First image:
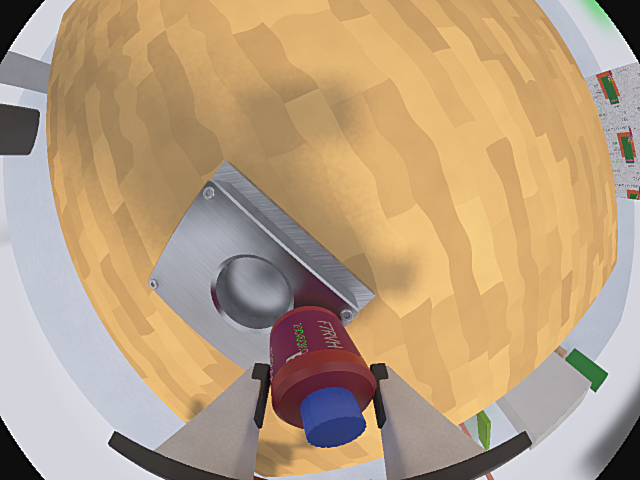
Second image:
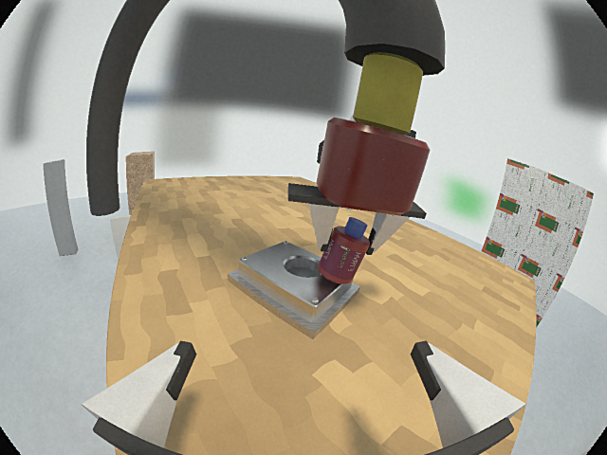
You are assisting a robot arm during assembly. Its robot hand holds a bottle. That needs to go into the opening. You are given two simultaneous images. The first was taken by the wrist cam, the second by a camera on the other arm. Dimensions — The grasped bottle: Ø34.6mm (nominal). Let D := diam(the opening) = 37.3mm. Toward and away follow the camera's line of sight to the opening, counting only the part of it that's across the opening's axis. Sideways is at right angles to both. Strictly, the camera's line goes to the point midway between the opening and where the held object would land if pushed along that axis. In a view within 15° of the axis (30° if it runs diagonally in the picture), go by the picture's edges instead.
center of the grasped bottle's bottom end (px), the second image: (334, 274)
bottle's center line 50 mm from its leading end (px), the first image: (333, 422)
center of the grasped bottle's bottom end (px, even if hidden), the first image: (306, 336)
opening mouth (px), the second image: (303, 265)
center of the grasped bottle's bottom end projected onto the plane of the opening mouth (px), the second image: (333, 277)
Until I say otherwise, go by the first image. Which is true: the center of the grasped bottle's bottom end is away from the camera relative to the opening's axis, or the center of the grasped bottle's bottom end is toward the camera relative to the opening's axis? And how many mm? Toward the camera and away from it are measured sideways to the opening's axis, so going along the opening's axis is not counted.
away, 7.7 mm
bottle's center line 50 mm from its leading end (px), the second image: (356, 225)
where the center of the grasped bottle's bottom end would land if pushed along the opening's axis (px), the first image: (307, 332)
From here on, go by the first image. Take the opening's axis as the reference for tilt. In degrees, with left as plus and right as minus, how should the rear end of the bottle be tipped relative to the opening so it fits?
+11°
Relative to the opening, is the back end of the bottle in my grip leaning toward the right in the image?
Yes
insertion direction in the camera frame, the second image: [-0.14, 0.92, 0.36]
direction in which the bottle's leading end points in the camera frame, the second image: [-0.34, 0.89, 0.30]
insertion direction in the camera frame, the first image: [0.01, -0.18, 0.98]
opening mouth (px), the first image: (250, 297)
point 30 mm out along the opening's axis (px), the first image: (226, 331)
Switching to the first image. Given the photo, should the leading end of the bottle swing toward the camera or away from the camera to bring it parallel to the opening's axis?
toward
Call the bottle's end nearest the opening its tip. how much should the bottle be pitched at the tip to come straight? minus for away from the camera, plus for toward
+5°
